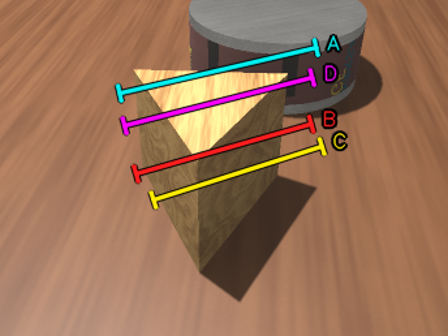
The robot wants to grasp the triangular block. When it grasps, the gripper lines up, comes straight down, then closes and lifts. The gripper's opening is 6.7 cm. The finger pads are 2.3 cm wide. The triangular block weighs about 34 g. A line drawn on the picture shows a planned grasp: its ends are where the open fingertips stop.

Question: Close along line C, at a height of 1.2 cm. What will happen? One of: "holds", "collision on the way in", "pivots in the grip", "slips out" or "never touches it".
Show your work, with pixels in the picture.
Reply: Open fingertips: [153, 199] and [322, 146]
Way in: clear.
The fingers overlap it by 3.2 cm from their tips.
Width at the pads: 4.5 cm
Once gripped, the pads press on it head-on.
Weight: about 34 g
Center of mass: [206, 152], 0.7 cm horizontally from the middle of where it's gripped
The pads can hold that.
Answer: holds
